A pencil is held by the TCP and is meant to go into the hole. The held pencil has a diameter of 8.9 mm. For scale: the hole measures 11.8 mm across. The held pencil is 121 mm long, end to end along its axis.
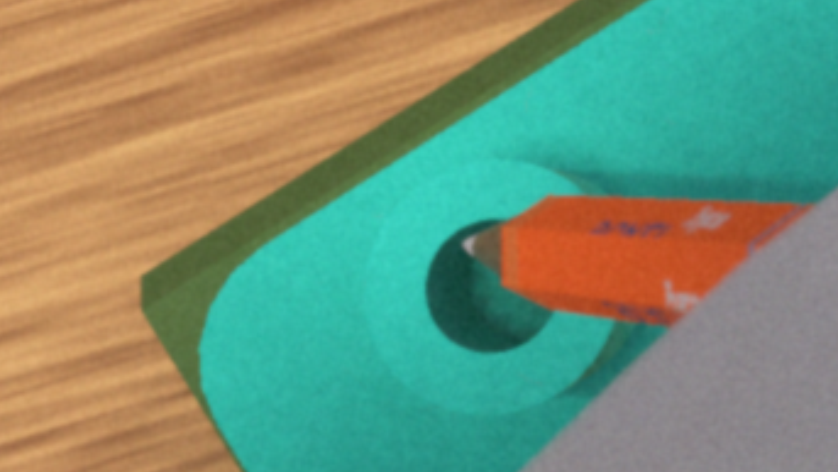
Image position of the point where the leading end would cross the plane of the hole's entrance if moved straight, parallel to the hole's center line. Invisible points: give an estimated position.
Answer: [486, 244]
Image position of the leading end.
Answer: [468, 244]
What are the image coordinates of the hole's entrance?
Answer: [493, 285]
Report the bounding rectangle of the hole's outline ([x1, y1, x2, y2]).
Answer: [425, 218, 560, 353]
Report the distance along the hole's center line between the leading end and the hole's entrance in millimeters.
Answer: Can't tell exactly from nearly end-on: about 4 to 26 mm. A look from the side would settle it.
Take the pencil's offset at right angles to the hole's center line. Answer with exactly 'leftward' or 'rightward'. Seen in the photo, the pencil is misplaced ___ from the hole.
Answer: leftward
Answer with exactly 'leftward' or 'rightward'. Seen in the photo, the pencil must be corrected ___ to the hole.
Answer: rightward
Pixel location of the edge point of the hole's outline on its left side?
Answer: [425, 285]
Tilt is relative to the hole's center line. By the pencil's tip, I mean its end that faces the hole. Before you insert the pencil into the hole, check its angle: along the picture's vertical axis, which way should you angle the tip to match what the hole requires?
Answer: Down
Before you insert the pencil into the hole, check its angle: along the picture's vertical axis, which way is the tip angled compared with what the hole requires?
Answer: Up
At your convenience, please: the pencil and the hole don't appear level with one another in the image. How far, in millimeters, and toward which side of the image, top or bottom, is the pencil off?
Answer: Toward the top, 3.6 mm
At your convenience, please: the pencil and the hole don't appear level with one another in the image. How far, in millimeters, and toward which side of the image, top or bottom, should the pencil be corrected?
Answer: Toward the bottom, 3.6 mm
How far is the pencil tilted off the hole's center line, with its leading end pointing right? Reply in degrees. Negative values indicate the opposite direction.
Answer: -28
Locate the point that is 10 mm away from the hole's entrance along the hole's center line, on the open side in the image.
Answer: [475, 288]
